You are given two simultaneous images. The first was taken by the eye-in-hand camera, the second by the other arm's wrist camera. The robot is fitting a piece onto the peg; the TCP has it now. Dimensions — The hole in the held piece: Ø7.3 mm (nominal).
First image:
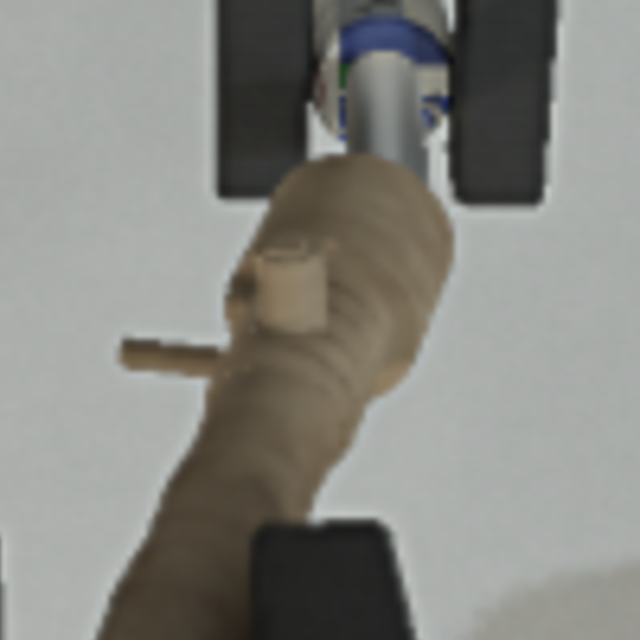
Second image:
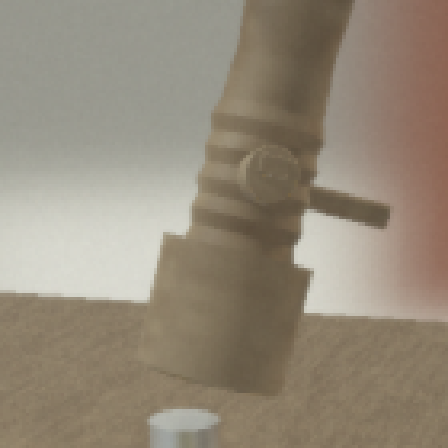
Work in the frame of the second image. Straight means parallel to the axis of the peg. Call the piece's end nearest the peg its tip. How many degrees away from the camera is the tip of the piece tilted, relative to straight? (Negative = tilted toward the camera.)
-10°
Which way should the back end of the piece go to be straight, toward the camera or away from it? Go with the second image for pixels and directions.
Toward the camera, by 10°.
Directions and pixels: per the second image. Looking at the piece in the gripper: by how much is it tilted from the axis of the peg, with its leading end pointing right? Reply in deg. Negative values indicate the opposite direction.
-14
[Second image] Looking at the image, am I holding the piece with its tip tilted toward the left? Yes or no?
Yes
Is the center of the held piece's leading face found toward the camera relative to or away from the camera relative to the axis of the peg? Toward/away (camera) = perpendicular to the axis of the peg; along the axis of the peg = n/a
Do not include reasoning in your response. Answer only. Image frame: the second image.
Toward
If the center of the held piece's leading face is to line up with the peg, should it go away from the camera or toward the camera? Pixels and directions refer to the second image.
Away
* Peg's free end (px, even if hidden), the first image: (390, 240)
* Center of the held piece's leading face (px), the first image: (361, 234)
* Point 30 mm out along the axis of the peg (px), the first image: (400, 420)
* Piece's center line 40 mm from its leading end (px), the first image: (209, 567)
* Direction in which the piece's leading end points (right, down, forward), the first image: [0.29, -0.60, 0.75]
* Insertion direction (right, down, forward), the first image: [0.05, -0.48, 0.88]
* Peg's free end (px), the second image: (184, 419)
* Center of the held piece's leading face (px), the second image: (208, 378)
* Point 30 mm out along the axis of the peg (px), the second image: (179, 97)
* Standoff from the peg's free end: 5.0 mm
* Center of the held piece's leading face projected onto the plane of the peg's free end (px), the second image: (208, 427)
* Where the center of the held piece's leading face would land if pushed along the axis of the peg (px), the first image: (361, 209)
